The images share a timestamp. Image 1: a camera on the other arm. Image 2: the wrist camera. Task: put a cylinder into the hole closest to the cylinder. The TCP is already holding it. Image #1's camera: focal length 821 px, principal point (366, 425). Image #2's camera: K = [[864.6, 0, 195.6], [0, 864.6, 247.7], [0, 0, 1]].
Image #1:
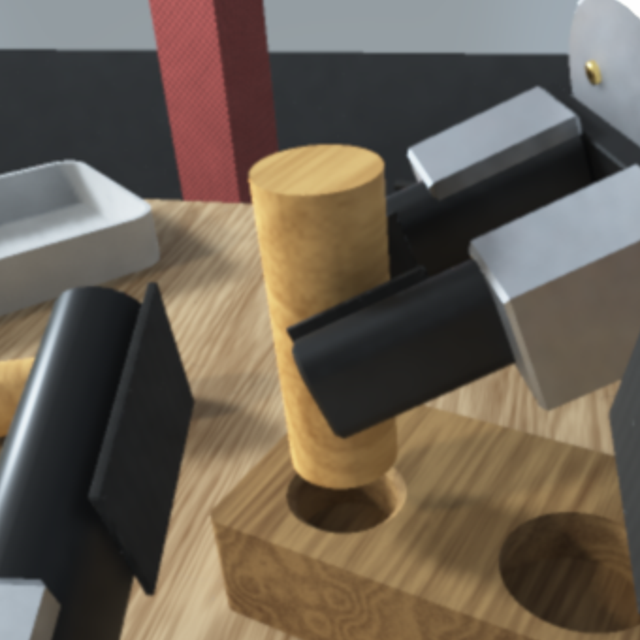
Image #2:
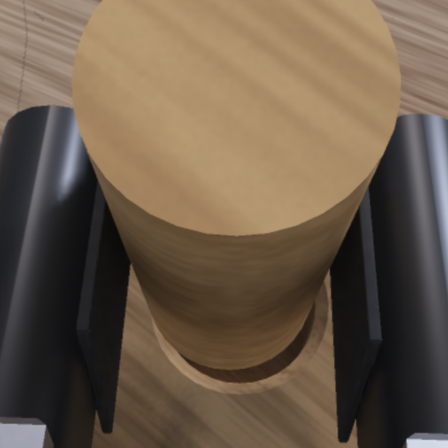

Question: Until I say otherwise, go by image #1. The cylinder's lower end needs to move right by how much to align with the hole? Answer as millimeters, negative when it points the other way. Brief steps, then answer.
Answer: Tip at (345, 452), hole at (346, 491)
Gap along the axis ≈ 14.0 mm
Pushed straight in, it lands at (348, 496)
Its miss has a component of 1.2 px right
Scale that way ≈ 4.02 px/mm
Offset = 1.2 / 4.02 = 0.3 mm
So: -0.3
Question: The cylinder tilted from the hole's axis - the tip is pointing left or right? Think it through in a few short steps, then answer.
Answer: Tip at (345, 452)
50 mm back along its center line: (325, 261)
If it were straight, that would be at (332, 258)
The difference has a component of 6.6 px left
At about 4.97 px/mm, that's 6.6 / 4.97 = 1.3 mm
Its back end leans asin(1.3 / 50) = 1° that way, so its tip points right
So: right
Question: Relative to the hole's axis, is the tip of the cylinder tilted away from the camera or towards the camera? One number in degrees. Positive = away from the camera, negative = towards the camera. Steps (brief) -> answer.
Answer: If it were straight, the cylinder would be seen about 52° from end-on
It's seen about 50° from end-on
Its back end leans 52 - 50 = 2° towards the camera, so its tip points away from the camera
So: +2
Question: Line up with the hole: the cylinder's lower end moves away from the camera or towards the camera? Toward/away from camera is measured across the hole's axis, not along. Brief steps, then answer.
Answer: Tip at (345, 452), hole at (346, 491)
Gap along the axis ≈ 14.0 mm
Pushed straight in, it lands at (348, 496)
Its miss has a component of 5.4 px towards the camera
Scale that way ≈ 2.66 px/mm
Offset = 5.4 / 2.66 = 2.0 mm
So: away
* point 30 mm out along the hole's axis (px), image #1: (339, 392)
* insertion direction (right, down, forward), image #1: [0.04, 0.80, 0.60]
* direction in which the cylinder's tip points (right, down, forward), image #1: [0.06, 0.79, 0.61]
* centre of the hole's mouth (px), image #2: (239, 304)
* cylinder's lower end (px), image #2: (229, 287)
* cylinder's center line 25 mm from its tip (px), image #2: (230, 241)
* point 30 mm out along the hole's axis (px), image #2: (247, 263)
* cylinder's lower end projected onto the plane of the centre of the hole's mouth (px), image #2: (227, 304)
